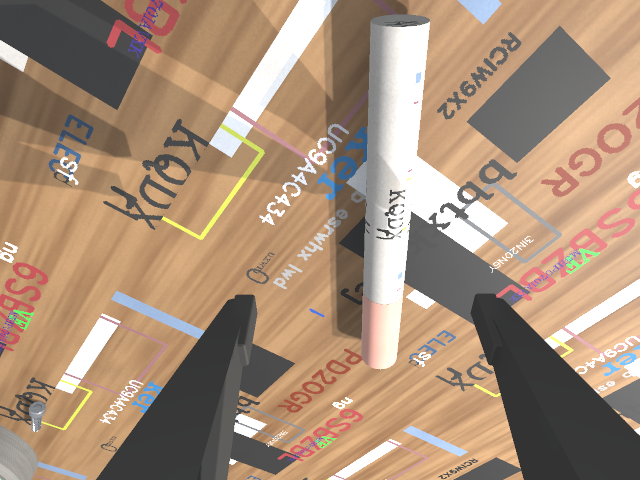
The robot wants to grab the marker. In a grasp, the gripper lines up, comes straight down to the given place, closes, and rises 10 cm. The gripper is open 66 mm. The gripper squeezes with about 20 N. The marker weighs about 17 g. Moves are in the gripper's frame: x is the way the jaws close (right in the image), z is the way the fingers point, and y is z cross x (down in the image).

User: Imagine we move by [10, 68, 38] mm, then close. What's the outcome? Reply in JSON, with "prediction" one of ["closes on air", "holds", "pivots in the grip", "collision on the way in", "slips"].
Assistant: {"prediction": "holds"}

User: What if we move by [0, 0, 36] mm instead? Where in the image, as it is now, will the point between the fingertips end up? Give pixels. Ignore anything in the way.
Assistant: [357, 234]
